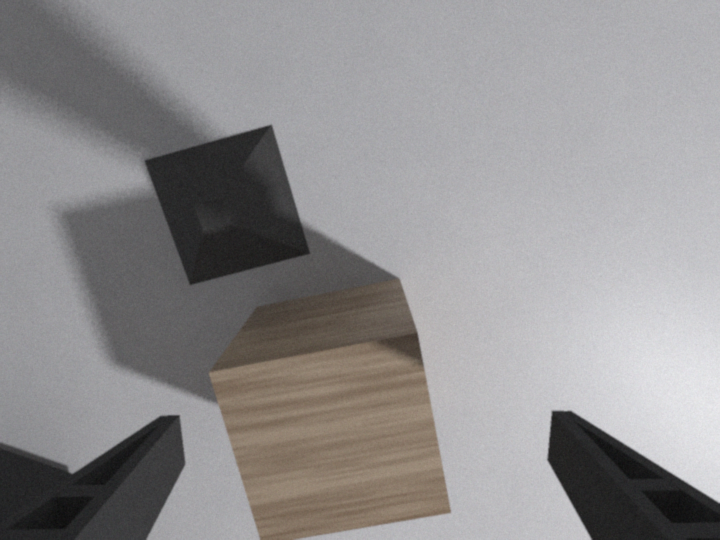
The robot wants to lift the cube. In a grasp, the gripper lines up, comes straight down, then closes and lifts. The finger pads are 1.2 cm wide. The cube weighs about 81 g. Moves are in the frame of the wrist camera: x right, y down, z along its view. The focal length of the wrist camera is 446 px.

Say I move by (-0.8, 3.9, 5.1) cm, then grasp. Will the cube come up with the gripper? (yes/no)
no
